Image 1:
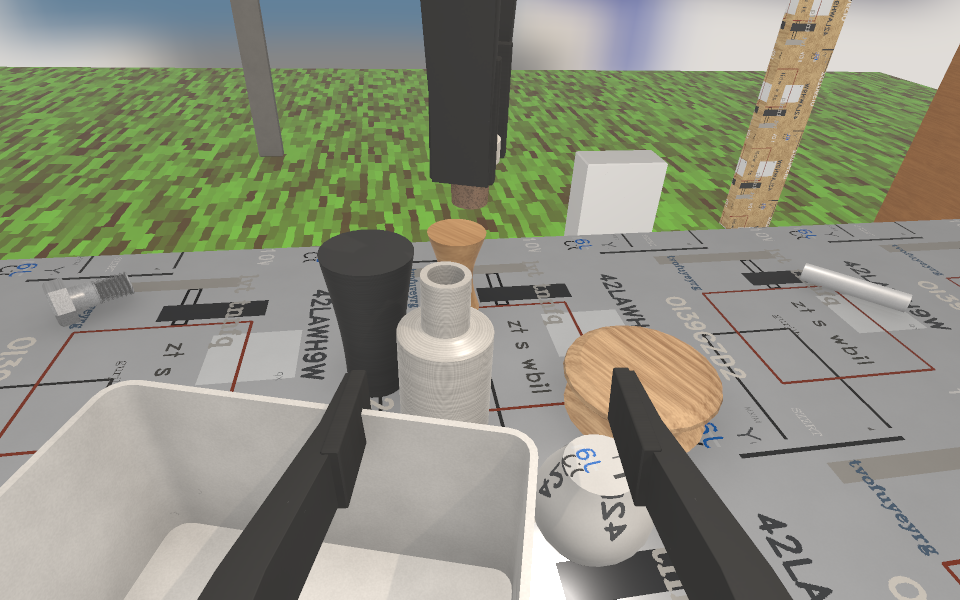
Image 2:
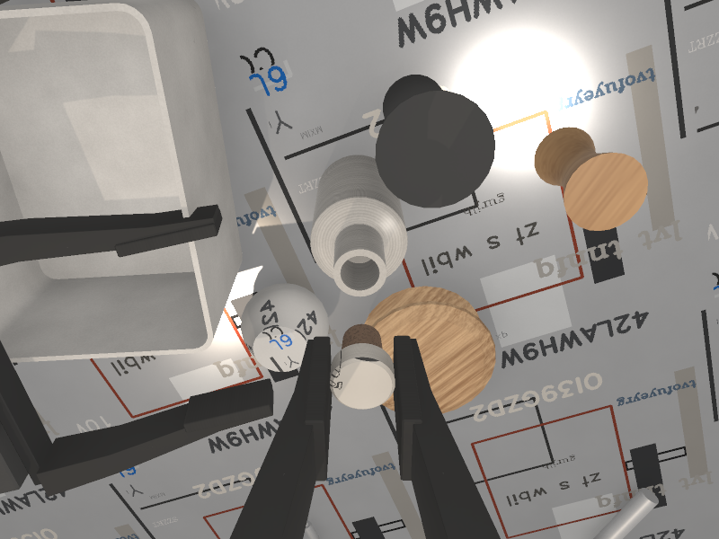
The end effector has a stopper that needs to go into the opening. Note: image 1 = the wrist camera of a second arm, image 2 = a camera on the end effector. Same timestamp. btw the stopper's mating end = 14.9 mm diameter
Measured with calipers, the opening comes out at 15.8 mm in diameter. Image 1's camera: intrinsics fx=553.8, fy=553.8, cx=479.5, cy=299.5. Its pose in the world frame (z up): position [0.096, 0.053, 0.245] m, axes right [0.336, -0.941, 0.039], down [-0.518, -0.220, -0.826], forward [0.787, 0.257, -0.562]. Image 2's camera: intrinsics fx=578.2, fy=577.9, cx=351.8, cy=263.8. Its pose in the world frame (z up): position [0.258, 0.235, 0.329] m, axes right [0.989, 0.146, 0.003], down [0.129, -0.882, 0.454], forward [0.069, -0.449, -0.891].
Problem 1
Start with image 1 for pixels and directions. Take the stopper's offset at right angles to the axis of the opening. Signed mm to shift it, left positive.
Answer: 8.8 mm
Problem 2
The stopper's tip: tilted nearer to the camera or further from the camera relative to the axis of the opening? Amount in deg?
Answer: further, 1°
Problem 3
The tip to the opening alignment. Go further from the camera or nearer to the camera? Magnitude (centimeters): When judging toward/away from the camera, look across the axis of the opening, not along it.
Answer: further, 0.17 cm
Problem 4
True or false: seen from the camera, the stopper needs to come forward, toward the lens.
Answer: False
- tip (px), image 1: (469, 201)
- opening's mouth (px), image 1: (445, 274)
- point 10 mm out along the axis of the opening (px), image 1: (446, 253)
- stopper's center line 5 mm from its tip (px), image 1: (469, 189)
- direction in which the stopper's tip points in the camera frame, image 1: [-0.04, 0.82, 0.57]
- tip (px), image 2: (361, 340)
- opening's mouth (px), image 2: (359, 273)
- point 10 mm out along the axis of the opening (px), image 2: (360, 285)
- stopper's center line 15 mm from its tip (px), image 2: (362, 365)
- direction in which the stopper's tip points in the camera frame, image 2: [0.01, -0.45, 0.89]
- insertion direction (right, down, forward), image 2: [0.00, -0.45, 0.89]
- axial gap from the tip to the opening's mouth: 3.38 cm
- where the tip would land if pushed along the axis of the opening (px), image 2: (360, 292)
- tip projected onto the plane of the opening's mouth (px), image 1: (467, 277)
